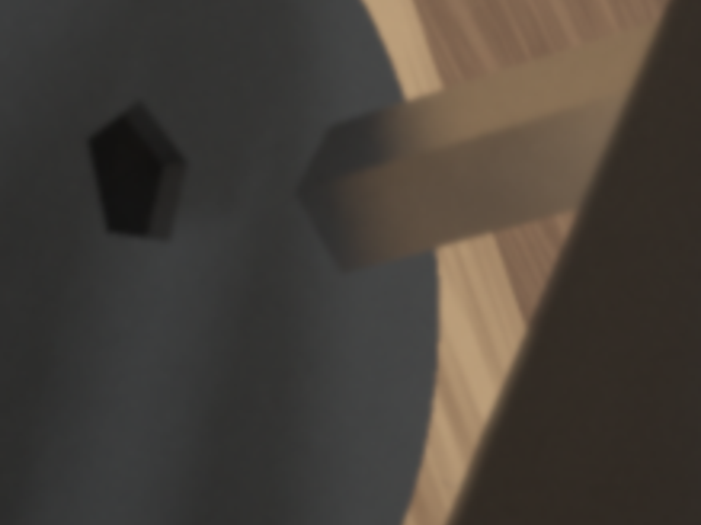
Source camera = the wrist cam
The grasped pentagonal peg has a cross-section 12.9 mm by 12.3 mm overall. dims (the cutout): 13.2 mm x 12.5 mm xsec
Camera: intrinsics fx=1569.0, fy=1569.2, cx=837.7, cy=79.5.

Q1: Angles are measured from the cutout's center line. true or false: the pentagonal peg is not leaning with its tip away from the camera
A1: false
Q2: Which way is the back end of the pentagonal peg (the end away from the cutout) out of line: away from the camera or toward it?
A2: Toward it
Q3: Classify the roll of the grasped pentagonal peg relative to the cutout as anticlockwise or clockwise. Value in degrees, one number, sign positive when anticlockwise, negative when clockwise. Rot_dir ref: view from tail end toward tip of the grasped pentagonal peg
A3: 16
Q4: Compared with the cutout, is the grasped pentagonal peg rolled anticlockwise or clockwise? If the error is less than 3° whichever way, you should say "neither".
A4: anticlockwise
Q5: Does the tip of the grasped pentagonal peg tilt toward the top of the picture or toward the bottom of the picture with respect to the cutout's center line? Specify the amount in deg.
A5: down, 6°
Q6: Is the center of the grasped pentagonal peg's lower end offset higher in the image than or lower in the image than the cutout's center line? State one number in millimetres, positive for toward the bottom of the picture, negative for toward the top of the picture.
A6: 5
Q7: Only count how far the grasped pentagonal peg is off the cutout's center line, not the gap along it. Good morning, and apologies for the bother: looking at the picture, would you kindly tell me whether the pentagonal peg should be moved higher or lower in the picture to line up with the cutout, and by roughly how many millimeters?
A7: Higher, by 5 mm
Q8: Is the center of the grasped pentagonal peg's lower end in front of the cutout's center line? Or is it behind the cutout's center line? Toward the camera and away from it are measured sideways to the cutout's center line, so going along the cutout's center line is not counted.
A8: in front
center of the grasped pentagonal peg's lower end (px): (352, 201)
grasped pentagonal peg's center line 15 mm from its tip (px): (496, 159)
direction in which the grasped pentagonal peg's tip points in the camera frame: [-0.89, 0.26, 0.38]
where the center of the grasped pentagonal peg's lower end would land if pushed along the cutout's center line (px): (139, 234)
